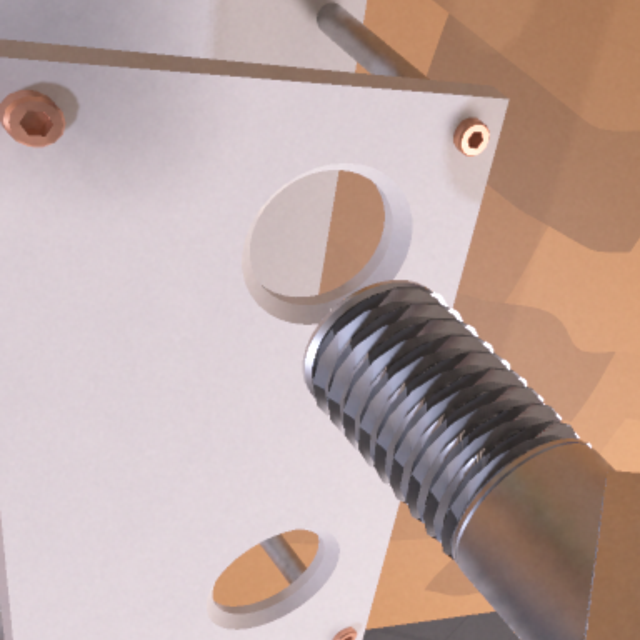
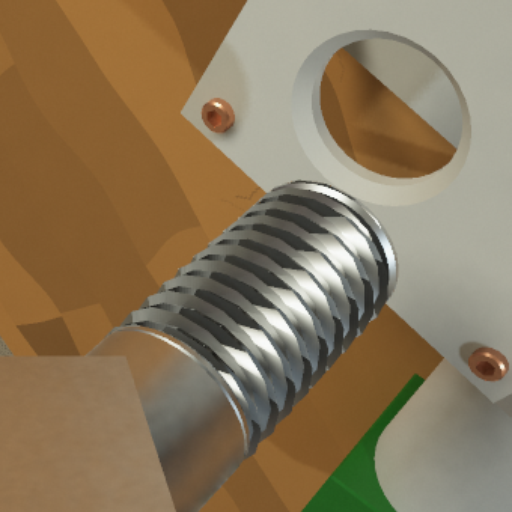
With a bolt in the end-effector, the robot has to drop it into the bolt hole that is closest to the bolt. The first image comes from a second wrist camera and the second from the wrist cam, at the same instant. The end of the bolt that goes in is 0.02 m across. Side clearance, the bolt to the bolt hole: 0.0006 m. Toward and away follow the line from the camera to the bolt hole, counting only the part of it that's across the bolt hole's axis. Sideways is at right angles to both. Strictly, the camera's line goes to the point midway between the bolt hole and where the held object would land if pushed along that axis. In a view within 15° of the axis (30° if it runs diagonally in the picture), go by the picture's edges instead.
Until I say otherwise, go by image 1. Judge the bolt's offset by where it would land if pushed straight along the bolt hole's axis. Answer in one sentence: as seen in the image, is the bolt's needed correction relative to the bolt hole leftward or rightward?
Its needed correction is rightward.
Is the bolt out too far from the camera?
No
